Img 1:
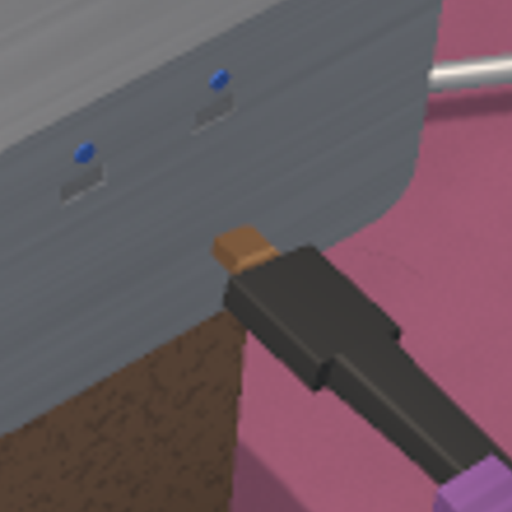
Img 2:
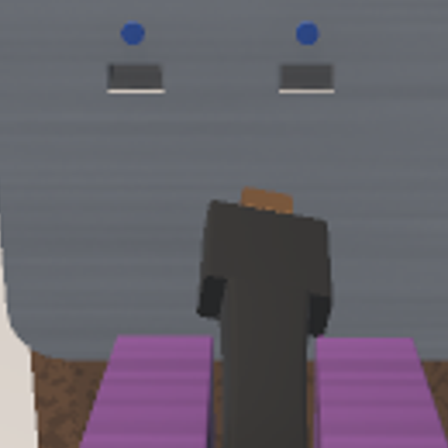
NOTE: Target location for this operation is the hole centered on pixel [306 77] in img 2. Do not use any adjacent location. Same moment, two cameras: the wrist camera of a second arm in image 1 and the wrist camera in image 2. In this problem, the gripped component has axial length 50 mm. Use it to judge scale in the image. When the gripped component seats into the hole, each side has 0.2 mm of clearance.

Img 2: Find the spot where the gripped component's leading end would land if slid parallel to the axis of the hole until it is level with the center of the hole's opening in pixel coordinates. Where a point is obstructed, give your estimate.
(265, 164)

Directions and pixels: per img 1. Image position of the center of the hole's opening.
(216, 112)

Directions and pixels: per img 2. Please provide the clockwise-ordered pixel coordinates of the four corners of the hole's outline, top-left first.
(280, 65), (333, 65), (332, 89), (280, 89)

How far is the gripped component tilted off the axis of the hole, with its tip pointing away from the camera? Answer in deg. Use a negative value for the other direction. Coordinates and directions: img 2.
0.0

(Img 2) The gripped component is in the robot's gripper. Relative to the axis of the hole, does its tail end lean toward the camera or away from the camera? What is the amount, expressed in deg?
0.0 degrees

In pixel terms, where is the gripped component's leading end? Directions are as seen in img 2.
(265, 199)

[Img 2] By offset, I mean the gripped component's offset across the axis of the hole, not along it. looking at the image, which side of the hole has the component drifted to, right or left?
left

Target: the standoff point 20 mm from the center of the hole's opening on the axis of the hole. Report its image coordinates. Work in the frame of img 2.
(311, 177)

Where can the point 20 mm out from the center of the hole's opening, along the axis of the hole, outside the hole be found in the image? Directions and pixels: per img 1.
(357, 241)

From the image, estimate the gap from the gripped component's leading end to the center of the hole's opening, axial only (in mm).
7.1 mm

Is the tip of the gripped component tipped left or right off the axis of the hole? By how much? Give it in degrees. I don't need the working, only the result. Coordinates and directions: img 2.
0.0 degrees

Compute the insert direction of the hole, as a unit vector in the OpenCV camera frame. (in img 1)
[-0.57, -0.65, 0.50]

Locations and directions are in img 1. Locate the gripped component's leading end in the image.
(228, 237)

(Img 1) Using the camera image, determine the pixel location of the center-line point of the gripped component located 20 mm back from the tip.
(369, 371)

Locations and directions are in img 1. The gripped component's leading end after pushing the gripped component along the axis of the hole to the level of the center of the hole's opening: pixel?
(181, 193)

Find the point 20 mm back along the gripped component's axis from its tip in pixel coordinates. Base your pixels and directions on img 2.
(264, 317)

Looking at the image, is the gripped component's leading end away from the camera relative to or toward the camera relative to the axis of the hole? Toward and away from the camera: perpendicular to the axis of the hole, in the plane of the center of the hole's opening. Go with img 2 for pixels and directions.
away

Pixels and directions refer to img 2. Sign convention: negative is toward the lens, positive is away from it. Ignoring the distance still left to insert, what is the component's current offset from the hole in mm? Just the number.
8.4
